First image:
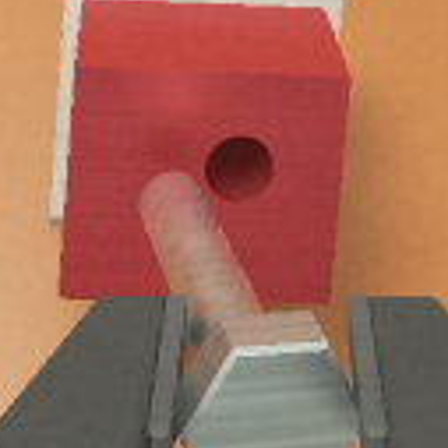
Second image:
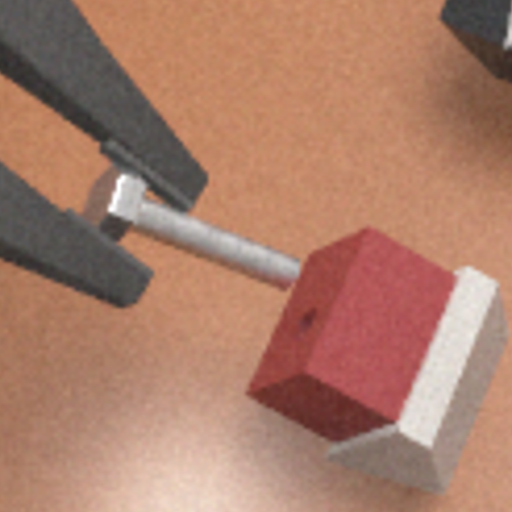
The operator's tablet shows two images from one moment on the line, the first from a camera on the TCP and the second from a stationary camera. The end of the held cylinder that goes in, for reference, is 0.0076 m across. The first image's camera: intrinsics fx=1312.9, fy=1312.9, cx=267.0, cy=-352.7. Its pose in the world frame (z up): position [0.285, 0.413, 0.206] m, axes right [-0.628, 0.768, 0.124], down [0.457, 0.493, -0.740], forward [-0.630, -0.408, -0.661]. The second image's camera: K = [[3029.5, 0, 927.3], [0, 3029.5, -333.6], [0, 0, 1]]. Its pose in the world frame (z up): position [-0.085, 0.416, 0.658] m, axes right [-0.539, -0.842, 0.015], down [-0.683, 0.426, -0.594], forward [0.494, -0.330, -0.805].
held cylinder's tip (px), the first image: (170, 203)
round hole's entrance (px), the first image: (239, 169)
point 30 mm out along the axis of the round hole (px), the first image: (260, 311)
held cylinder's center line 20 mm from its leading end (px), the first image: (207, 283)
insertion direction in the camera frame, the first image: [-0.10, -0.10, 0.99]
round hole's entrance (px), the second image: (304, 325)
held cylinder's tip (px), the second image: (290, 274)
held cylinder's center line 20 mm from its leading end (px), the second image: (210, 242)
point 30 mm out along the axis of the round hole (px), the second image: (185, 259)
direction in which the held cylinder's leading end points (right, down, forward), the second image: [0.74, 0.44, 0.51]
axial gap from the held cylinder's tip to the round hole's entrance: 7.3 mm
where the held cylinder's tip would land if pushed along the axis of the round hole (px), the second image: (318, 290)
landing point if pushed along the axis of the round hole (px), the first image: (169, 172)
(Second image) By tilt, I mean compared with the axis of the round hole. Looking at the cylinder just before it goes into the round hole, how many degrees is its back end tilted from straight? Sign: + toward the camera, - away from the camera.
+8.5°
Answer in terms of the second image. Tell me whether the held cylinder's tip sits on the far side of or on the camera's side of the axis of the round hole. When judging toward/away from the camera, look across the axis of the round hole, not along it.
far side
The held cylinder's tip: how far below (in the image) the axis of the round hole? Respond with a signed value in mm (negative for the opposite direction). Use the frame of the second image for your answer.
-7.9
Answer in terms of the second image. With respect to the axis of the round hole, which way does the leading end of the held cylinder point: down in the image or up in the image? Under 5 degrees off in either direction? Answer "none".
up
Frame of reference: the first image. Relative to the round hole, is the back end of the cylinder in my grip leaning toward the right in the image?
Yes
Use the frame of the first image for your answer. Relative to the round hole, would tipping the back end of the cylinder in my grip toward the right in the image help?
No
